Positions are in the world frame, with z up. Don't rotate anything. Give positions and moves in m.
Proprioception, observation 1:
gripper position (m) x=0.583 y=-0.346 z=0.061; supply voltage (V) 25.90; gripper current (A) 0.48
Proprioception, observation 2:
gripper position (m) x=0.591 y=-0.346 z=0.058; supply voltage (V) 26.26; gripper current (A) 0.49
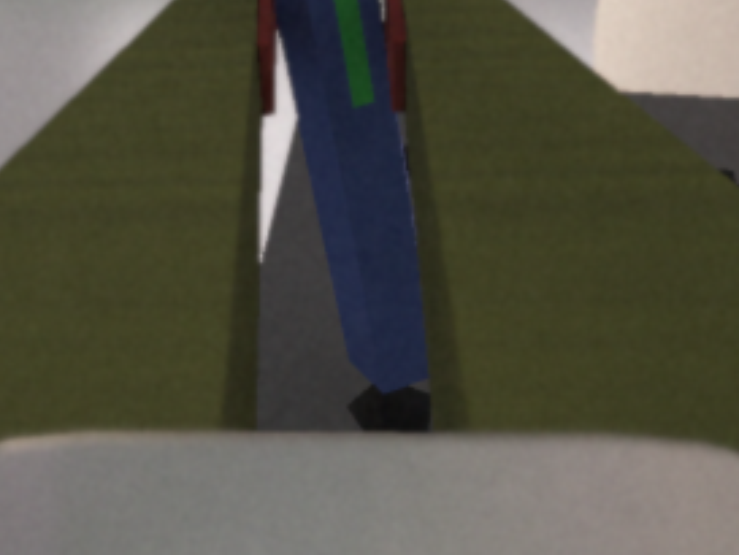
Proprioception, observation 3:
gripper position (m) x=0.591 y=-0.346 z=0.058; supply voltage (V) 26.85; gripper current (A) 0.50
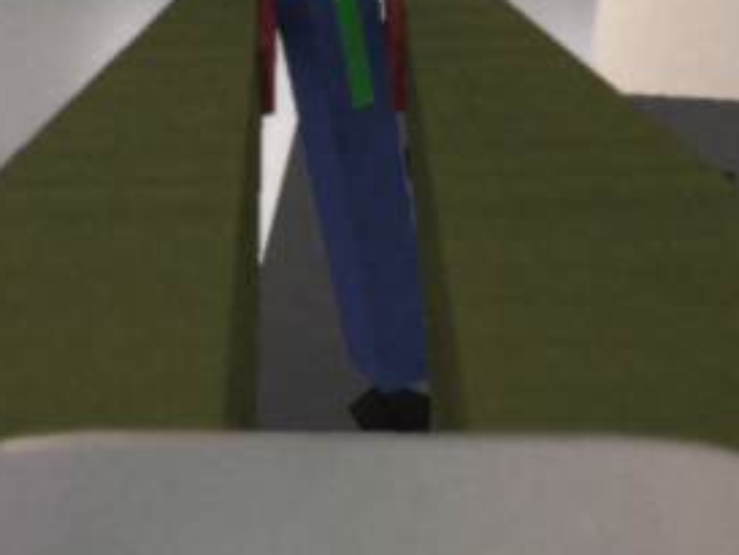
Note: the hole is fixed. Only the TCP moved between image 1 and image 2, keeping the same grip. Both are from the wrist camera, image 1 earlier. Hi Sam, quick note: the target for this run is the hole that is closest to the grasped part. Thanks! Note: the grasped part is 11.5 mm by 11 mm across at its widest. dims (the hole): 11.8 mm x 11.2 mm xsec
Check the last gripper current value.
0.50 A

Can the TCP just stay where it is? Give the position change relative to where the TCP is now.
x=0.000 y=0.000 z=0.000
